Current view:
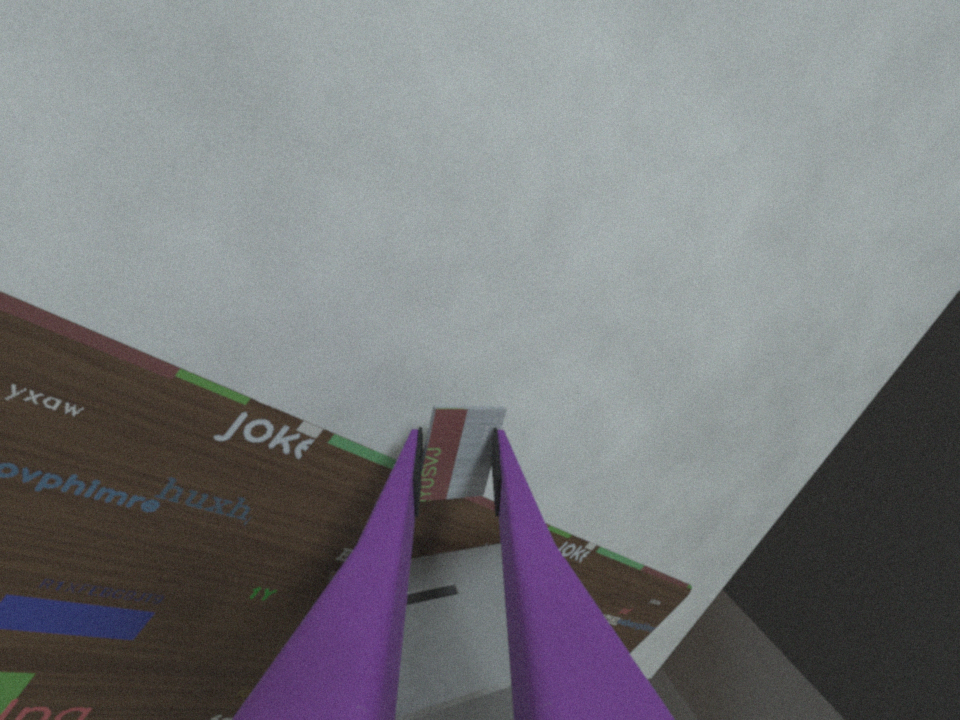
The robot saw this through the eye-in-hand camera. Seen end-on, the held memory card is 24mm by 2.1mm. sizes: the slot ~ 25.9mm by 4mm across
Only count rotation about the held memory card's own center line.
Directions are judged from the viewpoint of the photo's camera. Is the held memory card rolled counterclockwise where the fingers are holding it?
Yes
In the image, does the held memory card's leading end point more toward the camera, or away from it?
Away
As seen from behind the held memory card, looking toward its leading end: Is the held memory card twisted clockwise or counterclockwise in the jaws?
Counterclockwise
